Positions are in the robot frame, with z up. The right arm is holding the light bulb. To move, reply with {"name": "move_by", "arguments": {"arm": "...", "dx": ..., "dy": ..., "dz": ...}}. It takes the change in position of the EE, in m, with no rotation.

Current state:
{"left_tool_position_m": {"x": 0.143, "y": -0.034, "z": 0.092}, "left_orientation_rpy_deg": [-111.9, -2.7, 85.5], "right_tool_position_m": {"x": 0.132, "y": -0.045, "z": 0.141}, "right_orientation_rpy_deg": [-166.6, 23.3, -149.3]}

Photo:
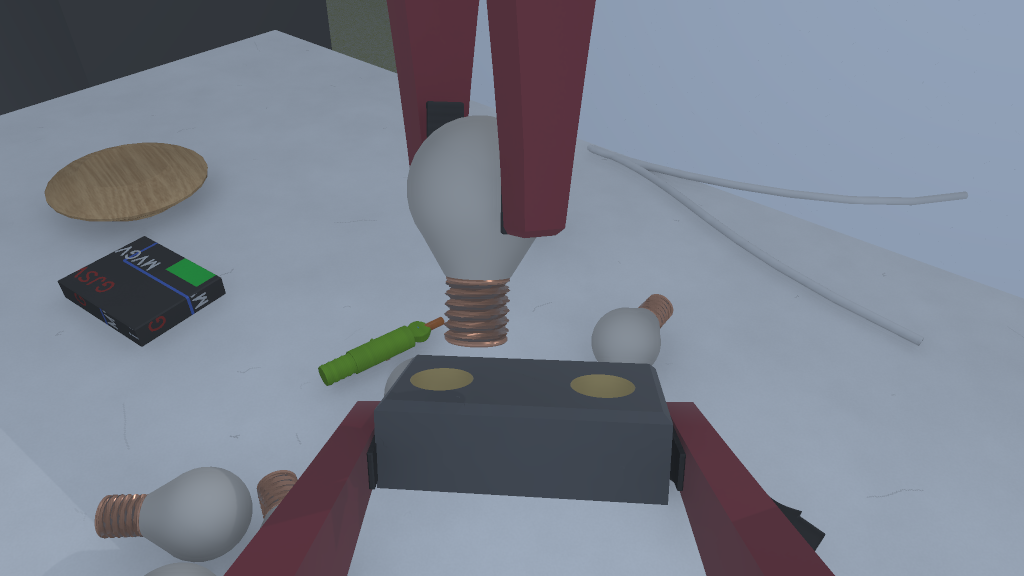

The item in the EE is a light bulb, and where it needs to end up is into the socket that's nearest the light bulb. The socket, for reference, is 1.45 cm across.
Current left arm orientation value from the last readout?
[-111.9, -2.7, 85.5]

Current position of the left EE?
{"x": 0.143, "y": -0.034, "z": 0.092}
